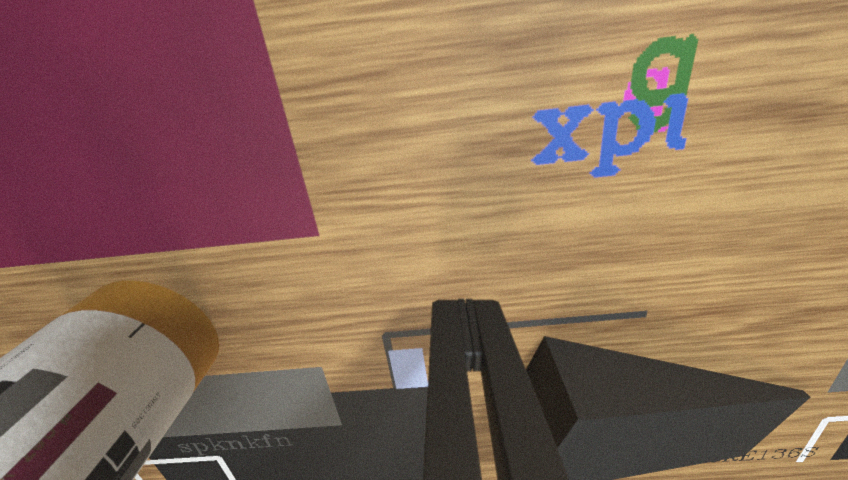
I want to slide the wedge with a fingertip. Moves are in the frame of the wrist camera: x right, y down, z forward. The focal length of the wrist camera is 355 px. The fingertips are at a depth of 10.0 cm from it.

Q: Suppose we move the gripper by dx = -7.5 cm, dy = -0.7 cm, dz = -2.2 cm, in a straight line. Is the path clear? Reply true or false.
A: true

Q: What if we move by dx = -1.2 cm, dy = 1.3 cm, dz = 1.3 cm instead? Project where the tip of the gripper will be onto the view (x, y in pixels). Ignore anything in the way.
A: (422, 339)
